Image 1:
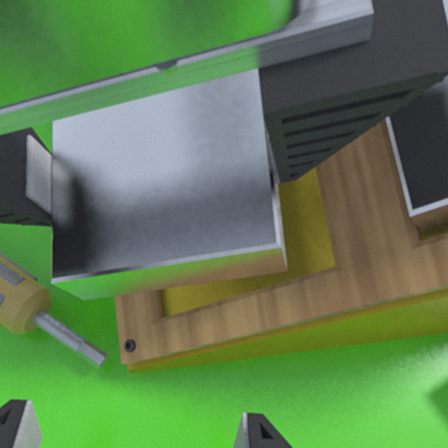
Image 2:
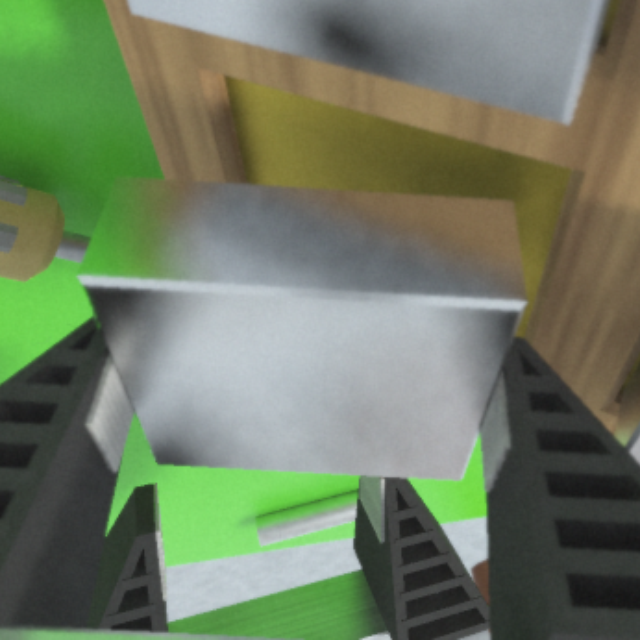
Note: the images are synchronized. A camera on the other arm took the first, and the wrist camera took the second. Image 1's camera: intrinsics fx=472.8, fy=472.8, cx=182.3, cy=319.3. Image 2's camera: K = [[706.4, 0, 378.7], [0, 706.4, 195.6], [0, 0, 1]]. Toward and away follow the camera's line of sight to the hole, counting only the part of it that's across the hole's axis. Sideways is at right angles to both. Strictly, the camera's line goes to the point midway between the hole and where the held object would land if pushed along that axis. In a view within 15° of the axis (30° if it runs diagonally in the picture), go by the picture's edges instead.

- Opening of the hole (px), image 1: (218, 201)
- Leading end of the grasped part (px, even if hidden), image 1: (175, 191)
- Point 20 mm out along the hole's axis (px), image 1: (181, 180)
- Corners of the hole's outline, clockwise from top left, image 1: (136, 155), (292, 65), (333, 264), (155, 318)
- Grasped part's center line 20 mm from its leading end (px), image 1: (152, 156)
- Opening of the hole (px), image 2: (378, 243)
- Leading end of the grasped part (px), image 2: (317, 298)
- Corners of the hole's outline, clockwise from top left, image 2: (209, 79), (569, 177), (513, 375), (258, 285)
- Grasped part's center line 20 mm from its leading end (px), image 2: (306, 401)
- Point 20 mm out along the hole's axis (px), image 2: (335, 327)
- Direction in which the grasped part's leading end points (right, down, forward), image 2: [0.03, -0.73, 0.69]
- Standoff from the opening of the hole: 15.8 mm
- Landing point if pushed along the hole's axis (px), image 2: (352, 235)
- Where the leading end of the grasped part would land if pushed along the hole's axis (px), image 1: (204, 206)
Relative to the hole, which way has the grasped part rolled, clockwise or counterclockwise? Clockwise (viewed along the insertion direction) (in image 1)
Clockwise
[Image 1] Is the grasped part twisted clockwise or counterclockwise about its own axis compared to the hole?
Clockwise
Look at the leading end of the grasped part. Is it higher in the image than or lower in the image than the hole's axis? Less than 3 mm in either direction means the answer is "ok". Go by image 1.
Lower
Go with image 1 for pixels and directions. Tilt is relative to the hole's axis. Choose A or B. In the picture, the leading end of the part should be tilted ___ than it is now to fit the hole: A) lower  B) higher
B
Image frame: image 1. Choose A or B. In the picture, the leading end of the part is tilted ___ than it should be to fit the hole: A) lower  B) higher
A
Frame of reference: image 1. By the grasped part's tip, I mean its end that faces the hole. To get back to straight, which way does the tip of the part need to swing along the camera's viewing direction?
Toward the camera
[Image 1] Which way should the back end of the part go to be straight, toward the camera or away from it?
Away from the camera, by 13.8°.
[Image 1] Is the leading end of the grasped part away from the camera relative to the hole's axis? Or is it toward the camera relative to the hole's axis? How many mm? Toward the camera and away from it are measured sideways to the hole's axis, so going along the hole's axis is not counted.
Away, 4.0 mm
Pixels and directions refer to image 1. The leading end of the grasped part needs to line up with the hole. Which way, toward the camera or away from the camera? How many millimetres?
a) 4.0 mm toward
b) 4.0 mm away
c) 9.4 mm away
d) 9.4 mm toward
a
